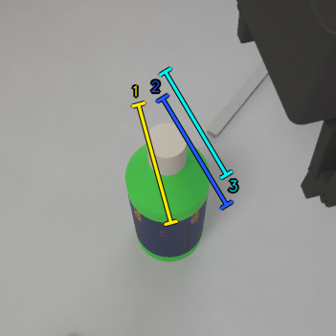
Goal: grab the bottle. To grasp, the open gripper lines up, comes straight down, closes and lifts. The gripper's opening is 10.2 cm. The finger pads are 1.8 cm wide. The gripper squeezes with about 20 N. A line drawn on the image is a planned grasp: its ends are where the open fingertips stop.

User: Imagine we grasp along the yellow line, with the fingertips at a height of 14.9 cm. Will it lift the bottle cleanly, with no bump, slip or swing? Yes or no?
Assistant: Yes
